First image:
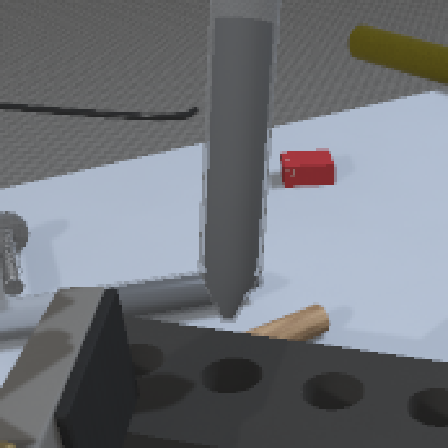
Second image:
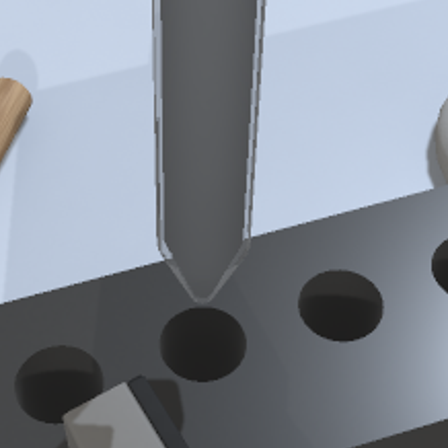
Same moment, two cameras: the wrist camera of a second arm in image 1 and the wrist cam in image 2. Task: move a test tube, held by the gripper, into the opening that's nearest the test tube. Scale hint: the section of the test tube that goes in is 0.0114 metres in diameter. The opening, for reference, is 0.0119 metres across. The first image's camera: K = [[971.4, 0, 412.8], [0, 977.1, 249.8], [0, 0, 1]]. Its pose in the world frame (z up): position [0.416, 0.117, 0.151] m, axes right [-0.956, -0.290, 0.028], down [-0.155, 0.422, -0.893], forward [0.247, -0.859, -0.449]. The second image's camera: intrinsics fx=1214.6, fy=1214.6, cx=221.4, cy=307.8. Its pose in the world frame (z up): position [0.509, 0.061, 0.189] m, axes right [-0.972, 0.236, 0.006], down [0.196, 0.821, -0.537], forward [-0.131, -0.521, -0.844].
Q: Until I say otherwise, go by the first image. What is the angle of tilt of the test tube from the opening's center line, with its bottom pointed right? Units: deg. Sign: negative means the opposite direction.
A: -6

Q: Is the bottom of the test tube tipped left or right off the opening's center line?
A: Left

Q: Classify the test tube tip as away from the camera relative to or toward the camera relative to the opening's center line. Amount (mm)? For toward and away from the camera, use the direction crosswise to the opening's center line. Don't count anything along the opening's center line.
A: 0.0 mm

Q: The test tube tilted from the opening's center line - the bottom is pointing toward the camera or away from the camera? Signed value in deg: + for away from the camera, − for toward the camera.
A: -5

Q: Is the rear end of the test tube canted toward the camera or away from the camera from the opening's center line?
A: Away
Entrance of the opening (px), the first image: [231, 375]
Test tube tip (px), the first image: [227, 320]
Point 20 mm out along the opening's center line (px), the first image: [225, 282]
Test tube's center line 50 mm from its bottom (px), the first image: [243, 46]
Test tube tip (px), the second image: [202, 295]
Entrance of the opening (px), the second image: [202, 343]
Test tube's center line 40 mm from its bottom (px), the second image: [208, 39]
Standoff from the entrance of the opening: 12.1 mm
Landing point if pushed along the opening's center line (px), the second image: [202, 343]
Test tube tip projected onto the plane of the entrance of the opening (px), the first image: [231, 375]

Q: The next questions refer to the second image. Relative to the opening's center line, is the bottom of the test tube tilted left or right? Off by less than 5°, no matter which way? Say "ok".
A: ok

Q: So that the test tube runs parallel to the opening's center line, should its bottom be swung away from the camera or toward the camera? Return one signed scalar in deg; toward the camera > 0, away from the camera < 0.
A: -8

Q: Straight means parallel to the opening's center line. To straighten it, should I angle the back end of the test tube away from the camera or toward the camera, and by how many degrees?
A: Toward the camera, 8 degrees
